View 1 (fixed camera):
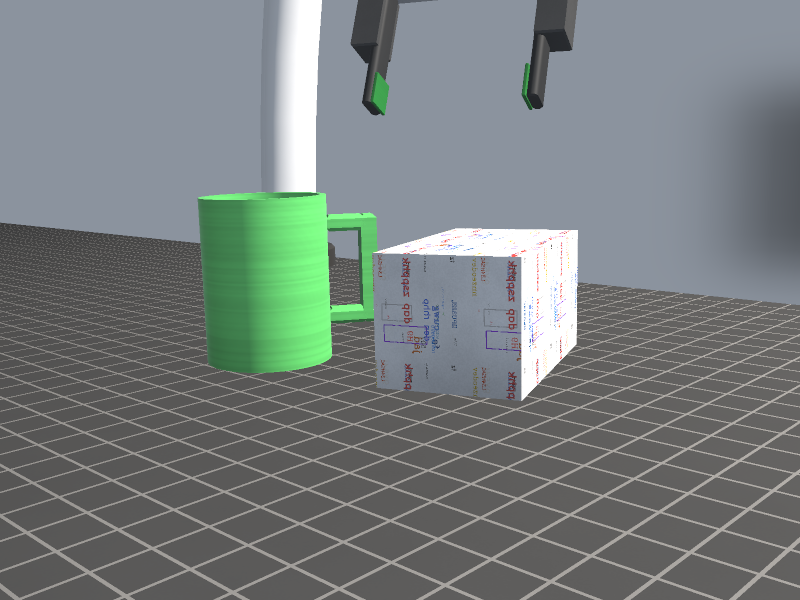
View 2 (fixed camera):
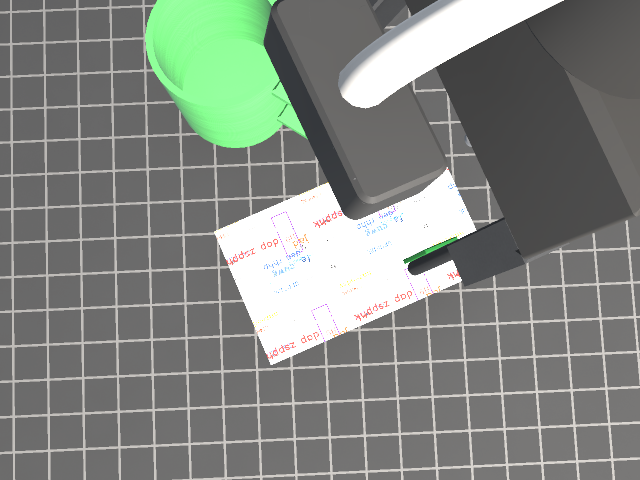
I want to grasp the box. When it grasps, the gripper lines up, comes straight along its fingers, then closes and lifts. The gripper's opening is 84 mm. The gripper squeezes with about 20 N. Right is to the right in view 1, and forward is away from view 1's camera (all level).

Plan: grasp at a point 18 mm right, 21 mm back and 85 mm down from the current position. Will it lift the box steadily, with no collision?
Yes
